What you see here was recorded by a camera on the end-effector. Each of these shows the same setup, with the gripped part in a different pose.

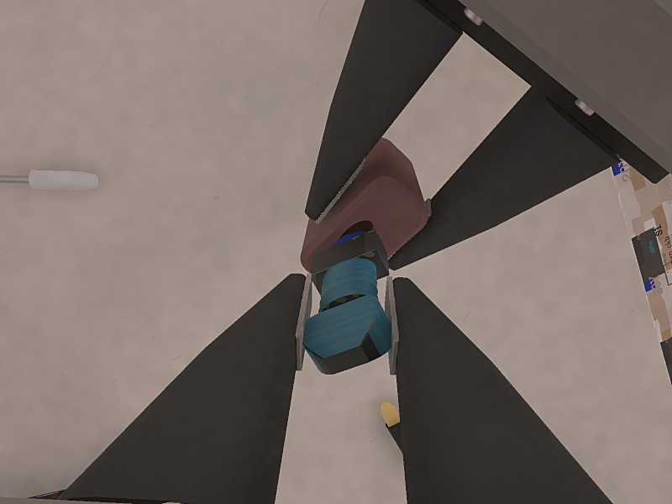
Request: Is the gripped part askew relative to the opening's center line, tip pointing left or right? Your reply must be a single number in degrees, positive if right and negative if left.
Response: 0
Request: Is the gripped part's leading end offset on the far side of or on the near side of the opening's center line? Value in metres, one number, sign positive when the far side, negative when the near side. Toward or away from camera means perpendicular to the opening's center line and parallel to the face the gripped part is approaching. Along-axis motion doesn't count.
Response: 0.001
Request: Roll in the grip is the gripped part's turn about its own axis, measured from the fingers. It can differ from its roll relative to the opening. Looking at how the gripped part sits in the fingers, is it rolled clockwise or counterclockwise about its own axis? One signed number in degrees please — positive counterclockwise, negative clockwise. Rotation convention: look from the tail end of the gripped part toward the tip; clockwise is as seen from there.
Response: 27
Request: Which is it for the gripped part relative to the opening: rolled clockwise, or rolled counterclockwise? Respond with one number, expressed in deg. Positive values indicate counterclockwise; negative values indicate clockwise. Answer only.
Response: -22
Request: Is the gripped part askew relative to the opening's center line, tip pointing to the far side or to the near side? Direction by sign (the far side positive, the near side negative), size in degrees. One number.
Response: 0

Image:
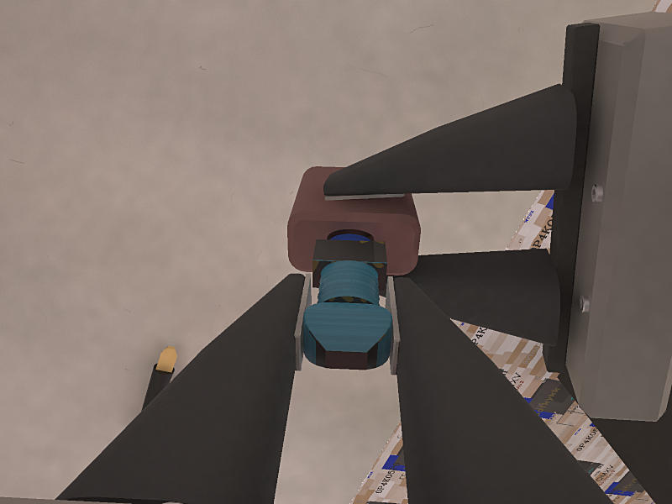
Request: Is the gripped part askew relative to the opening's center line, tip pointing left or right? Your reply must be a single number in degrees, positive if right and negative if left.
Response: 0
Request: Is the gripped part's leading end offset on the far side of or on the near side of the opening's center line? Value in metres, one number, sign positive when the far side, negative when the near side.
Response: 0.000
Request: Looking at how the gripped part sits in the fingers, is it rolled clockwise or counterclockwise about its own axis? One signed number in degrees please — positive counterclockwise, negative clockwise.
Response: 0
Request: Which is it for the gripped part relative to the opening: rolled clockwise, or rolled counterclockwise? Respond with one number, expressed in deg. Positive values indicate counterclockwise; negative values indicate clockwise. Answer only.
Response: 0
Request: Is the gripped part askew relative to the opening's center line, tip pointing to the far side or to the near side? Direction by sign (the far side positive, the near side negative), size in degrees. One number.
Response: 0

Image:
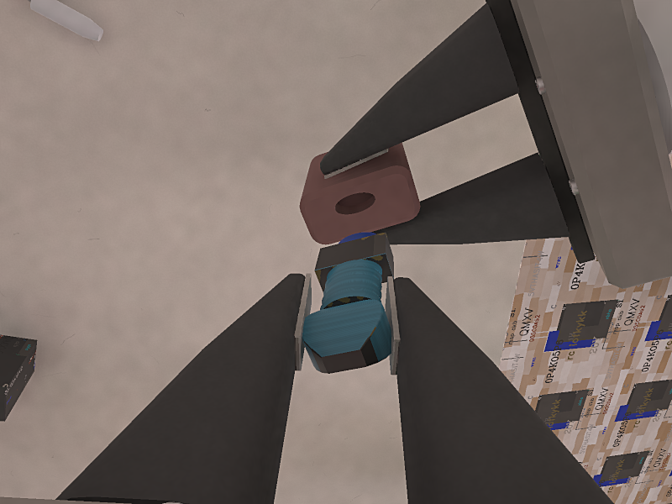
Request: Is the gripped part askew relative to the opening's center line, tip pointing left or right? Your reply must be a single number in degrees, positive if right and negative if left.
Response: 3
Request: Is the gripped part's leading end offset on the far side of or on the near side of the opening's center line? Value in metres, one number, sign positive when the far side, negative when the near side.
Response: 0.001
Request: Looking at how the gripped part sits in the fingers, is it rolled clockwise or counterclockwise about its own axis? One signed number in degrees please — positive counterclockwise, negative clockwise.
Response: 19
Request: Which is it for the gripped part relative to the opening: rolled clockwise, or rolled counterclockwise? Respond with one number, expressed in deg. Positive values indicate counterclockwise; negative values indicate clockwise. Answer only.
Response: -1
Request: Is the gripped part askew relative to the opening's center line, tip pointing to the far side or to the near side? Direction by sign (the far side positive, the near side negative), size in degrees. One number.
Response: 0
